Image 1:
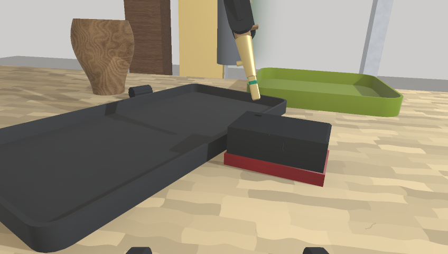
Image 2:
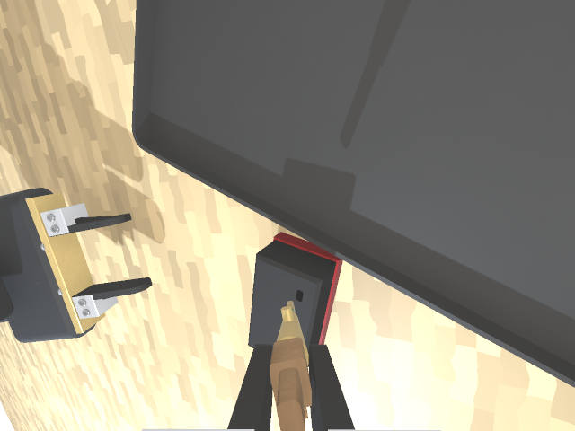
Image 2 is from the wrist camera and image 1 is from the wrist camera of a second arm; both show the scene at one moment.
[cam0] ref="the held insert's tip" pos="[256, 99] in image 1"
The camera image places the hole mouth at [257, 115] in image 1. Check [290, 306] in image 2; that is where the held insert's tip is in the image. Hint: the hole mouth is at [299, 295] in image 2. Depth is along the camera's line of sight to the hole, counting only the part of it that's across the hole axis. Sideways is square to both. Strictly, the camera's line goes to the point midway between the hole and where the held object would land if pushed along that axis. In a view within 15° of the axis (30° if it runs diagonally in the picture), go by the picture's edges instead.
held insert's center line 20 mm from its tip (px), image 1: [250, 73]
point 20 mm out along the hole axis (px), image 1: [259, 87]
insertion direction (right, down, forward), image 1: [-0.03, 0.94, 0.35]
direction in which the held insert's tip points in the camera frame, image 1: [0.18, 0.97, -0.19]
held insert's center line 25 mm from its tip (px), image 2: [290, 328]
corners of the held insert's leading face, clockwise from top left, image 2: [286, 302], [292, 300], [294, 311], [289, 312]
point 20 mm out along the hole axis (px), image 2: [278, 320]
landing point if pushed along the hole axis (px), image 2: [301, 293]
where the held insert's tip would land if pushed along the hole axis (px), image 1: [255, 114]
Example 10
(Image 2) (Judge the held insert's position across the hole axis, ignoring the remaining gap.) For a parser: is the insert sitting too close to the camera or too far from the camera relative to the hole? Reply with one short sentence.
It is too close to the camera.
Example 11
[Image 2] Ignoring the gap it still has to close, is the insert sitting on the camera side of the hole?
Yes
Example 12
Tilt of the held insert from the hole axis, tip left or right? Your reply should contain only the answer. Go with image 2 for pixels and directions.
left
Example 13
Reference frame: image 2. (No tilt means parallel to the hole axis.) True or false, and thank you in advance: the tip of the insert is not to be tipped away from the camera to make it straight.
True
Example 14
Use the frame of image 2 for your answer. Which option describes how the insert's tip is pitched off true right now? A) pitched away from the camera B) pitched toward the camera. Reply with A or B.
A
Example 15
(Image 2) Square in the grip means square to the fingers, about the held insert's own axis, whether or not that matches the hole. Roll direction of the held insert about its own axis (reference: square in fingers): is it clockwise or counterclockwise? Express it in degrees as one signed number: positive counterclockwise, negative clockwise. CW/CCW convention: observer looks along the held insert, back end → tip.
11
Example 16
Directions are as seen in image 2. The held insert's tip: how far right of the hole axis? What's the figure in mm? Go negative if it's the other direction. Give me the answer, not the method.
0.2
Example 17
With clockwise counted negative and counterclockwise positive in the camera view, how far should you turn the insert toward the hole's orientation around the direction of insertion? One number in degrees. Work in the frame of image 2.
-24°
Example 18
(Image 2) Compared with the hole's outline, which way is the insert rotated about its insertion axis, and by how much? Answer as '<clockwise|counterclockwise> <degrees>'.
counterclockwise 24
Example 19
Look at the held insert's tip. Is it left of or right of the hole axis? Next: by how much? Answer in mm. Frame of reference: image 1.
1.5 mm left
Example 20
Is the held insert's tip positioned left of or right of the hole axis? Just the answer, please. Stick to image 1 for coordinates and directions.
left
